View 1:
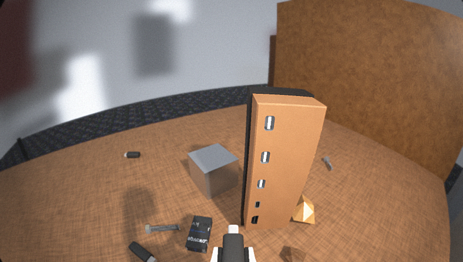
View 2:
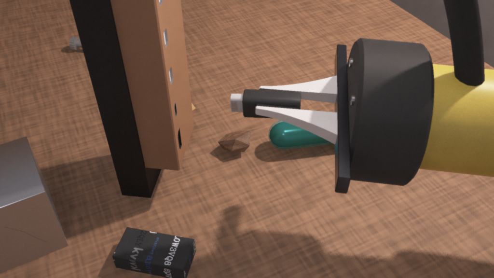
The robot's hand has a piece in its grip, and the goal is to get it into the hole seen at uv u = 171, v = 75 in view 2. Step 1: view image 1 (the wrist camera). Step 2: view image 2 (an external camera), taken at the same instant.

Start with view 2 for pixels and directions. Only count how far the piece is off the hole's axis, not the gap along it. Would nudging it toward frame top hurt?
No
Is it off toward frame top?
No
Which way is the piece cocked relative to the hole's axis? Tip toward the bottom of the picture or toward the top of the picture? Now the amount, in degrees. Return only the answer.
Down, 2 degrees
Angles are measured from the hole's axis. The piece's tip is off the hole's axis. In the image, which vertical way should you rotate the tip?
Up
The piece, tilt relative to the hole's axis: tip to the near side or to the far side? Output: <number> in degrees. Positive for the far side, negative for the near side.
2
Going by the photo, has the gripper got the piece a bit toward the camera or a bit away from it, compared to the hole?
A bit toward the camera, 18.2 mm.
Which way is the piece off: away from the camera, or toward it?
toward
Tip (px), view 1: (233, 229)
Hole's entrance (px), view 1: (261, 184)
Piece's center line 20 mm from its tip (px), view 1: (233, 257)
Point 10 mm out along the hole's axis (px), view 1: (262, 193)
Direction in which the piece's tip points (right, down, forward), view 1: [0.00, -0.41, 0.91]
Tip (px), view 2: (231, 102)
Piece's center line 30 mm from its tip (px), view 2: (283, 104)
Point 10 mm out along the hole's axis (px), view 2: (187, 77)
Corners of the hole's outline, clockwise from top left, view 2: (171, 65), (173, 80), (170, 86), (168, 71)
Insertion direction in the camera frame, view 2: [-0.99, -0.08, 0.10]
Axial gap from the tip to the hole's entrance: 40.9 mm
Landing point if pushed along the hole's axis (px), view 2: (161, 97)
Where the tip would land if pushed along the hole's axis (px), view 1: (233, 184)
